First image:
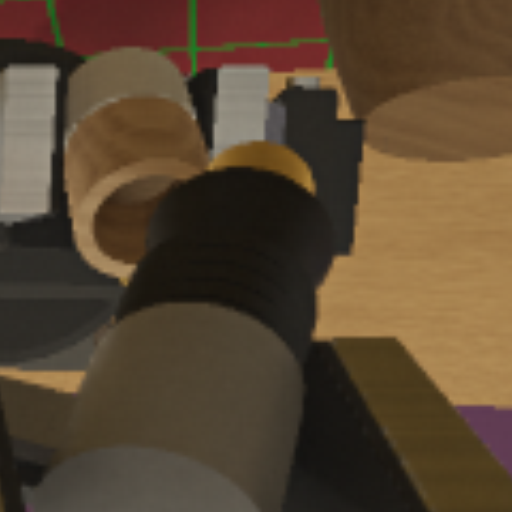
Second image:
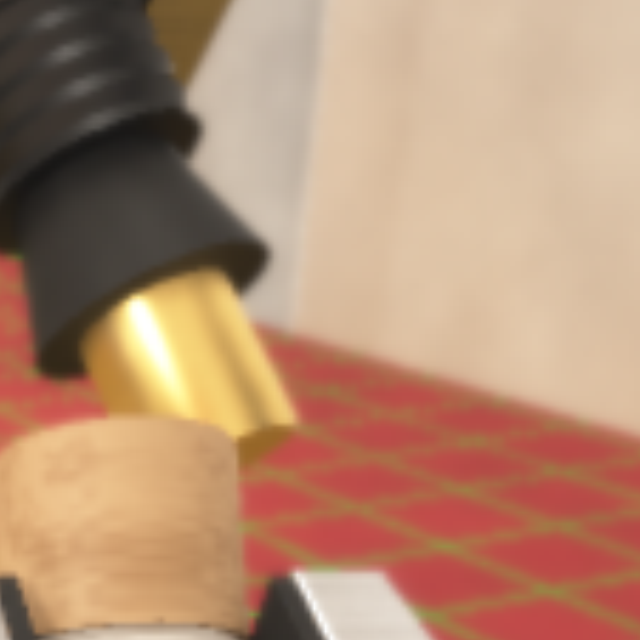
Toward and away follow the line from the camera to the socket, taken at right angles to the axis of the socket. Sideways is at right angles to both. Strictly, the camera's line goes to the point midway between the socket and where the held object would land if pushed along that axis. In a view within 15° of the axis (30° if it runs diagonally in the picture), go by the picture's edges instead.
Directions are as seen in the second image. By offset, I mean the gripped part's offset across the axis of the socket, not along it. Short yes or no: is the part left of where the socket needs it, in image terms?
No
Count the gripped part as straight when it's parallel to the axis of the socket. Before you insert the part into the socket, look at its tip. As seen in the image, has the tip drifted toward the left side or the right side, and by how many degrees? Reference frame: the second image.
The right side, 20 degrees
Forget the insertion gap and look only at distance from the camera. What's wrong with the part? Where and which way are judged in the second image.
Too far from the camera.
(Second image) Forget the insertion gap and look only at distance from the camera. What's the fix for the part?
Move it toward the camera.
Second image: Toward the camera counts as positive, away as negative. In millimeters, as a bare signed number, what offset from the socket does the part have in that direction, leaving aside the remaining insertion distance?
-9
